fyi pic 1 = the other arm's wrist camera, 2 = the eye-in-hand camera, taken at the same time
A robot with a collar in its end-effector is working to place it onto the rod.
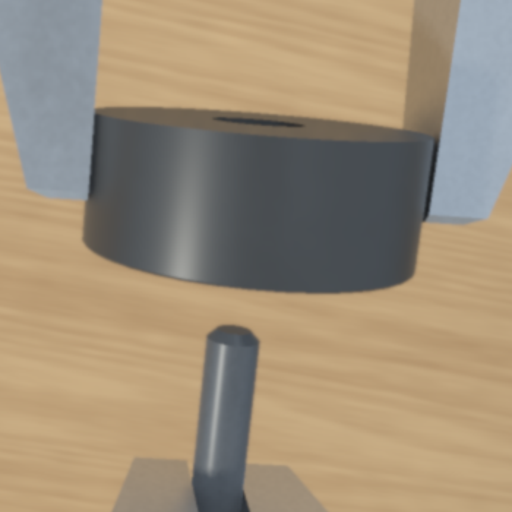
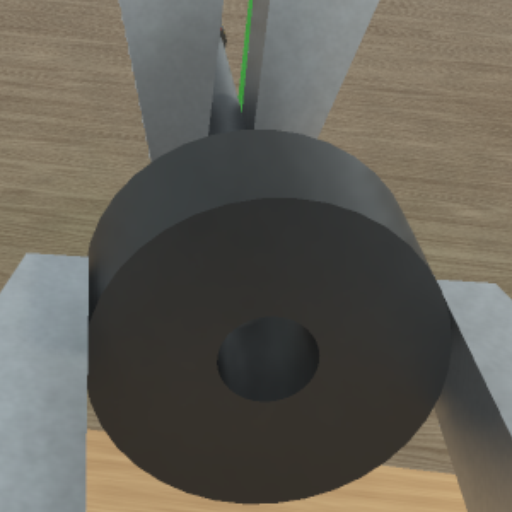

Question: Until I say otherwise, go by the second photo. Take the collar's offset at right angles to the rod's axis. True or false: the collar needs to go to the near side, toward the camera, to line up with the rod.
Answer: True
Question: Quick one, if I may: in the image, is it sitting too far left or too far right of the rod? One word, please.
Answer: left
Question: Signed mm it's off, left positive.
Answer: 0.9 mm
